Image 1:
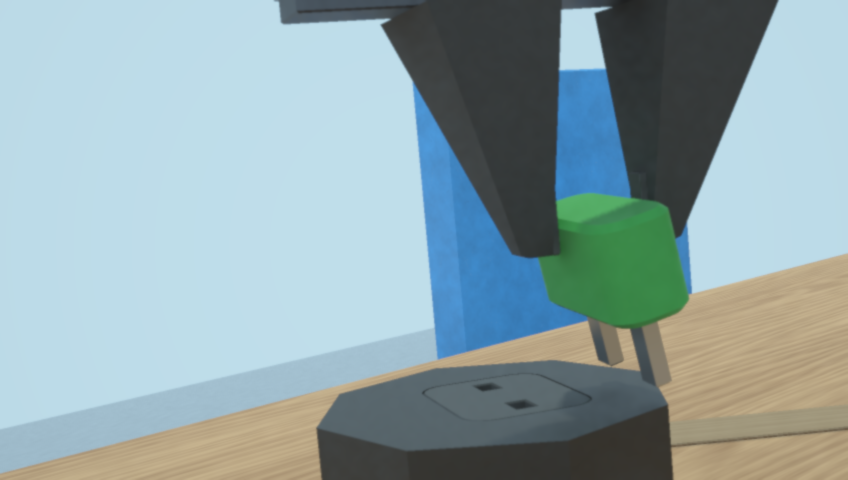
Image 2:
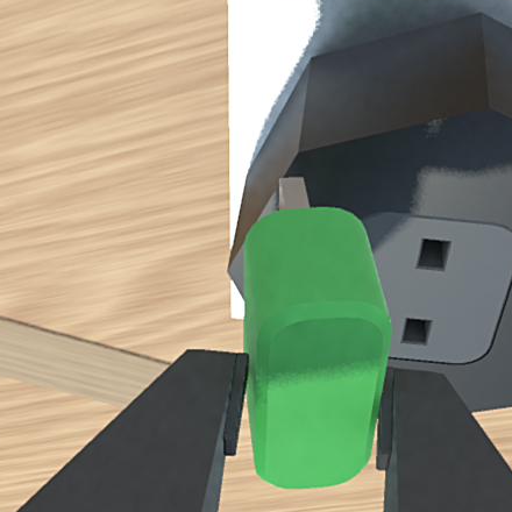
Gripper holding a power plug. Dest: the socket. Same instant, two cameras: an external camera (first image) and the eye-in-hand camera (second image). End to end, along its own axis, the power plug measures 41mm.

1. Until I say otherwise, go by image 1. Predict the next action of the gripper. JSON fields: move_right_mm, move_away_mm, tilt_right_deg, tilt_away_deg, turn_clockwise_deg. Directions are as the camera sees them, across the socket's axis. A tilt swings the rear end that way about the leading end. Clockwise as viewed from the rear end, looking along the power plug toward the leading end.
{"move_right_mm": -31.4, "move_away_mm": 2.7, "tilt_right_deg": 10, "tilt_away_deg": 8, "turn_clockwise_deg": 0}

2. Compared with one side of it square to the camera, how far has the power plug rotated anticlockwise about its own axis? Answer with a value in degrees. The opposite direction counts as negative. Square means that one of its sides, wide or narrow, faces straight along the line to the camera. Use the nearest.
25

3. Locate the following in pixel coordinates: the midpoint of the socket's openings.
(503, 395)

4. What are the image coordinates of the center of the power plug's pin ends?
(633, 371)

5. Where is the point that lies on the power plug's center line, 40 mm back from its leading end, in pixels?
(593, 211)

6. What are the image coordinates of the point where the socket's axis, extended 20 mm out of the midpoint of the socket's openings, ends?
(496, 314)

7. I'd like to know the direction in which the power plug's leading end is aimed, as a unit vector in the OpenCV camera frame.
[0.27, 0.94, 0.20]

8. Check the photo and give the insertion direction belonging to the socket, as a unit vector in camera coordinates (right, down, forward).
[0.09, 0.99, 0.09]

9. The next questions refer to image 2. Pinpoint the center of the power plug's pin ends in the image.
(288, 239)

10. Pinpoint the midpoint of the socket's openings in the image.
(424, 295)

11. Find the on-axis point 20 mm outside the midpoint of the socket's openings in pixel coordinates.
(424, 372)

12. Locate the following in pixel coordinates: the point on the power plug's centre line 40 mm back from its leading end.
(319, 407)

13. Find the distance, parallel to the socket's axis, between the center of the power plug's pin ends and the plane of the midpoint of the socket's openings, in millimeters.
4.4 mm

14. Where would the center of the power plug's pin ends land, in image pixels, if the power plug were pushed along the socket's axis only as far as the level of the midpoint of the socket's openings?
(290, 223)

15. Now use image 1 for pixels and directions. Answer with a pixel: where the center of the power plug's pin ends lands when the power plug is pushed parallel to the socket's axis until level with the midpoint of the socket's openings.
(634, 389)

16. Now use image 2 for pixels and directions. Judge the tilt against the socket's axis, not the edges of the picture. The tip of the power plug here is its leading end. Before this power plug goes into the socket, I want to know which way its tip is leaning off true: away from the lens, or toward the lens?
Away from the lens

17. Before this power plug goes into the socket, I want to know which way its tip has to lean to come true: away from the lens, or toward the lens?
Toward the lens

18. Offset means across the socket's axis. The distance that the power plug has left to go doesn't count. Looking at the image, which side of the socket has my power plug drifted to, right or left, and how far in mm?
Left, 26.6 mm

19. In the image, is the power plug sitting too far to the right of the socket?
No
